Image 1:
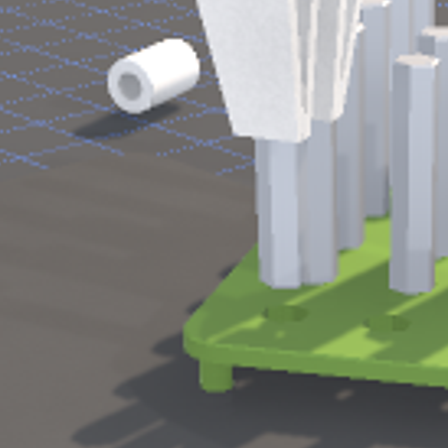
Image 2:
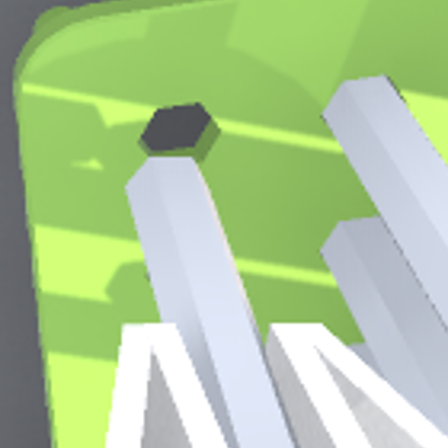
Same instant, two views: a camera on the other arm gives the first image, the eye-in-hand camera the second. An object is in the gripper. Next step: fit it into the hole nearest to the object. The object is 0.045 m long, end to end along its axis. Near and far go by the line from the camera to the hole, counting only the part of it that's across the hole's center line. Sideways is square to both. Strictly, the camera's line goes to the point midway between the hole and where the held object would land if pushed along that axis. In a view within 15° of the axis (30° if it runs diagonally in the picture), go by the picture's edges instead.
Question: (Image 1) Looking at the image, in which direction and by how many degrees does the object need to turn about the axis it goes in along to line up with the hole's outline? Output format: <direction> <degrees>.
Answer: counterclockwise 10

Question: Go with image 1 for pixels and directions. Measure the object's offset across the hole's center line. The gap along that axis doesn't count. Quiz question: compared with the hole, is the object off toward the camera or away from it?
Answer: Toward it

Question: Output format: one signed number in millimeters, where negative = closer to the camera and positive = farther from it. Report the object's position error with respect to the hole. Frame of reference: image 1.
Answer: -2.8

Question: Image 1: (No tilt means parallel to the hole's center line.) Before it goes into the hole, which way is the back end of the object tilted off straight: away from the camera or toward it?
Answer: The back end is tilted 2° toward the camera.

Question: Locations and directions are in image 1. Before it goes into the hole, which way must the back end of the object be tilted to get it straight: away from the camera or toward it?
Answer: The back end must be tilted 2° away from the camera.

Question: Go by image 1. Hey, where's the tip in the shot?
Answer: [285, 281]

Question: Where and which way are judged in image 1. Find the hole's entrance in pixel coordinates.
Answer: [285, 313]

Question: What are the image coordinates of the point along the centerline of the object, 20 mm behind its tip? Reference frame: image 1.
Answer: [281, 154]

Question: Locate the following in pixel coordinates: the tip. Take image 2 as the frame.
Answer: [165, 183]

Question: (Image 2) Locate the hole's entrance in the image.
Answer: [179, 136]

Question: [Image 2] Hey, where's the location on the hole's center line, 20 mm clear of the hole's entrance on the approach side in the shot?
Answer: [232, 262]

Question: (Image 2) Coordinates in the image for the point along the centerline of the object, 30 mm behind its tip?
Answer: [235, 405]

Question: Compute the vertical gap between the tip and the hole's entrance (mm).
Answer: 6.2 mm

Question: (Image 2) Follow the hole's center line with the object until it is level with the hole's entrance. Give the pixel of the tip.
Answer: [151, 147]

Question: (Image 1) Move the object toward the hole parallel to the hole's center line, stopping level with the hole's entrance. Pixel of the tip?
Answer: [285, 320]
